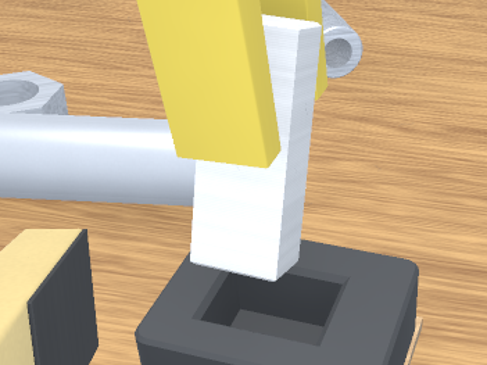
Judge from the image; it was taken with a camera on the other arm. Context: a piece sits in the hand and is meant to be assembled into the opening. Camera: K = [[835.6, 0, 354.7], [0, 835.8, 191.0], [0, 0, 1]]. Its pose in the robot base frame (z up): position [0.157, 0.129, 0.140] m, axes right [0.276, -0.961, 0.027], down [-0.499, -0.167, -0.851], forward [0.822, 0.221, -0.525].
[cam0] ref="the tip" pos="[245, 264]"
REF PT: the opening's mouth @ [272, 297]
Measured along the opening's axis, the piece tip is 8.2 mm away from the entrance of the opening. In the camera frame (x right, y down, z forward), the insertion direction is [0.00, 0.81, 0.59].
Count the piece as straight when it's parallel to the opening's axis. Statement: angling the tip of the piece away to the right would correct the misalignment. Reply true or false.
true
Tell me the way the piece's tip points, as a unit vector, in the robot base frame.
[-0.28, 0.01, -0.96]
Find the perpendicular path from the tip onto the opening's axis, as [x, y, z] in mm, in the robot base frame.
[-0.1, -6.1, 0.0]
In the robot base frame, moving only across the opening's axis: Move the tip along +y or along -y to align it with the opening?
-y
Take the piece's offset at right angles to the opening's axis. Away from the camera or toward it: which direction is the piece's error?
Away from the camera.
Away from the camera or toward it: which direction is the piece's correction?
Toward the camera.
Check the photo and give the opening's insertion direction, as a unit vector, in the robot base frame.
[0.08, 0.00, -1.00]
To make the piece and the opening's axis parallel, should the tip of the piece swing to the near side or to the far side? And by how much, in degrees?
19 deg to the far side
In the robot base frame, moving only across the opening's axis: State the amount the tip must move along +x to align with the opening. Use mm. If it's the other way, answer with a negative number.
0
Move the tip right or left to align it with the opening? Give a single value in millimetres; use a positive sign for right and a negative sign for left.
6
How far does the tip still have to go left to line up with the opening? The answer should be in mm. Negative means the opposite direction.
-6
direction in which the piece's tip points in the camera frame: [-0.11, 0.95, 0.28]
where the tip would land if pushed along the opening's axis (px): [247, 291]
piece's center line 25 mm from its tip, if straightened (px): [235, 170]
